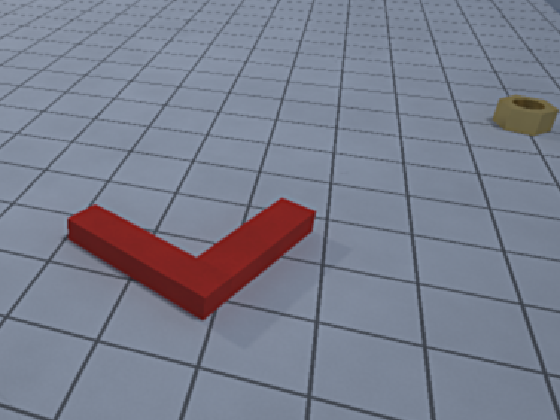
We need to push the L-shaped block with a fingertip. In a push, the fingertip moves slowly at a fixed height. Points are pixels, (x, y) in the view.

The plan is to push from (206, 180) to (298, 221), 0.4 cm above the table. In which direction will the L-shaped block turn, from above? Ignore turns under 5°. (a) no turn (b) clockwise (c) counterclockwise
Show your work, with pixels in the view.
In the view, it goes mostly right.
The center of mass is at (197, 250).
The push's line passes above the center of mass.
Pushing right, above the center of mass, turns it clockwise.
Answer: b
